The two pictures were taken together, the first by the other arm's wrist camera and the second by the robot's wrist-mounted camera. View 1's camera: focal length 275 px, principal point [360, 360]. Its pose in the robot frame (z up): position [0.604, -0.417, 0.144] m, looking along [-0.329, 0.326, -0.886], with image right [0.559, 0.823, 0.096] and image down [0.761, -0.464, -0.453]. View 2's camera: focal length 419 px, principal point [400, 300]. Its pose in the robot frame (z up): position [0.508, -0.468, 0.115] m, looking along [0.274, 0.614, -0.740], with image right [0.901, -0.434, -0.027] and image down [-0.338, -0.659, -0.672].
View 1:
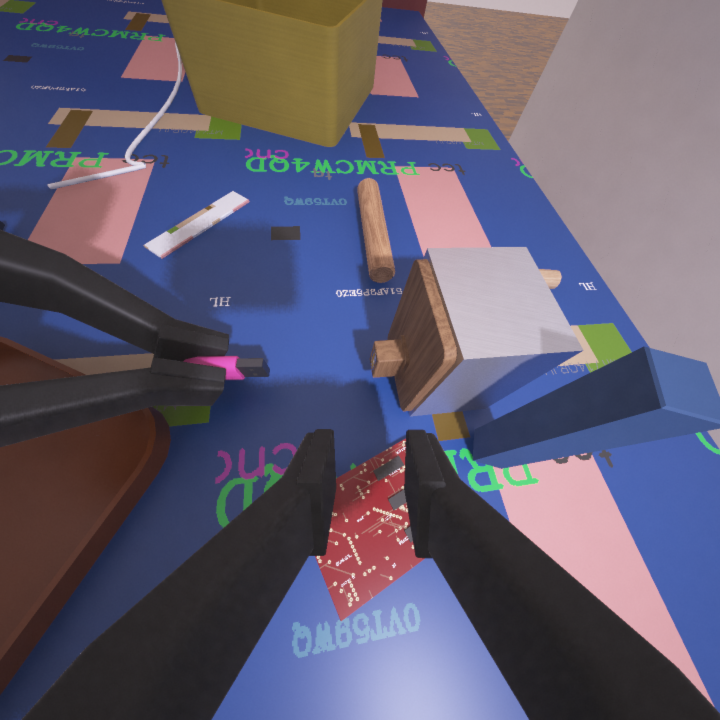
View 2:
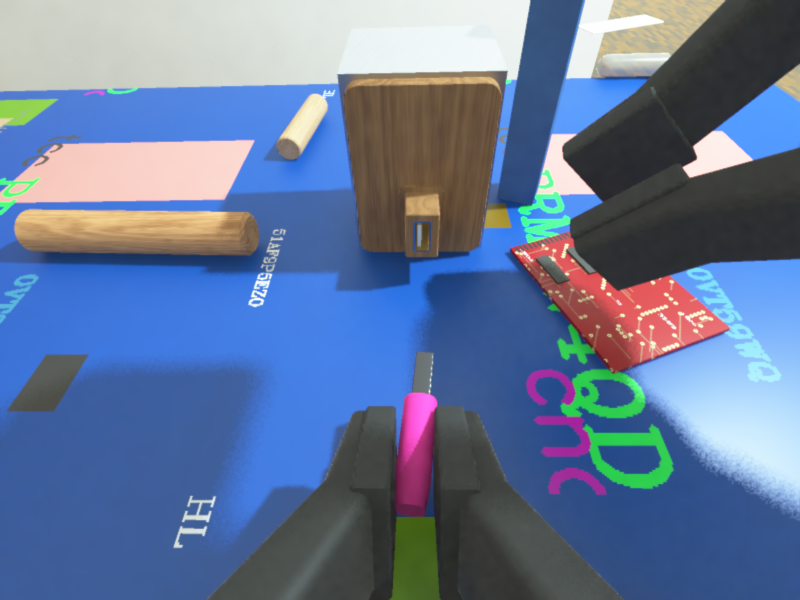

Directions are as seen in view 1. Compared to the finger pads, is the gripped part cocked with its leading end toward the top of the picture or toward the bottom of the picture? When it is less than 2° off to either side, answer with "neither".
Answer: Down

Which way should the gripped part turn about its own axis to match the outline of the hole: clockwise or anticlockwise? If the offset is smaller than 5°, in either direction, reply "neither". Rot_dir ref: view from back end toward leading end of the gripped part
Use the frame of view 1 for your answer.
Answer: neither

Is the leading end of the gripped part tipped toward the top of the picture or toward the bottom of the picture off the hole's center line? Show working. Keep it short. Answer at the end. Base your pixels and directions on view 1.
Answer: Leading end at [266, 367]
10 mm back along its center line: [245, 368]
If it were straight, that would be at [244, 369]
The difference has a component of 1.2 px toward the top of the picture
At about 2.1 px/mm, that's 1.2 / 2.1 = 0.6 mm
Its back end leans asin(0.6 / 10) = 3° that way, so its leading end points toward the bottom of the picture
So: Down

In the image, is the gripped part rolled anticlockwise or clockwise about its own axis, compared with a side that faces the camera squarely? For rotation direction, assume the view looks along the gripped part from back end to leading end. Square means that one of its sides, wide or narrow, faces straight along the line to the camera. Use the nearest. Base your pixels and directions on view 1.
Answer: Anticlockwise

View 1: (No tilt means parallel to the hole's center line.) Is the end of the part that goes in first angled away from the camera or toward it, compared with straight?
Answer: toward

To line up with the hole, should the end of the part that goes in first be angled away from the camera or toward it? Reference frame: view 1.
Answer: away

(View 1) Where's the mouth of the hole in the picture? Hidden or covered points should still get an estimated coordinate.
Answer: [373, 360]

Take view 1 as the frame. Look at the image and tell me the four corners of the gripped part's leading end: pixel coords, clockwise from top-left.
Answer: [263, 357], [270, 368], [269, 377], [261, 366]

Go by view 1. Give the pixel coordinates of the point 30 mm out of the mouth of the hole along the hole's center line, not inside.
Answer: [313, 364]

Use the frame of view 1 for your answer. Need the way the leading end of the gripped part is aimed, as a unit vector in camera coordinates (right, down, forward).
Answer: [1.00, -0.01, 0.03]

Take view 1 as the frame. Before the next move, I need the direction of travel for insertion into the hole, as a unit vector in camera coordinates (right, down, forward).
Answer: [0.99, -0.07, 0.14]

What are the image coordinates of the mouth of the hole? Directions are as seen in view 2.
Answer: [421, 237]

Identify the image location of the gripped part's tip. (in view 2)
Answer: [424, 363]

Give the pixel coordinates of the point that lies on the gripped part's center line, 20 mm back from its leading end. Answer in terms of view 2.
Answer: [417, 437]

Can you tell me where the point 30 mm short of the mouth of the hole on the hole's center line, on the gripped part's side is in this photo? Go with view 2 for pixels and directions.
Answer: [423, 300]

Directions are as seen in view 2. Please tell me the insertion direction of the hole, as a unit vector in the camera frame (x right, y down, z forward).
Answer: [0.02, -0.74, 0.67]

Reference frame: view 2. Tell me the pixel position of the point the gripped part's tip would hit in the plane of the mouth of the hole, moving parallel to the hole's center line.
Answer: [421, 237]

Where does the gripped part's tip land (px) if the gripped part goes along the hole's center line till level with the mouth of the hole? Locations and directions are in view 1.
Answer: [373, 360]
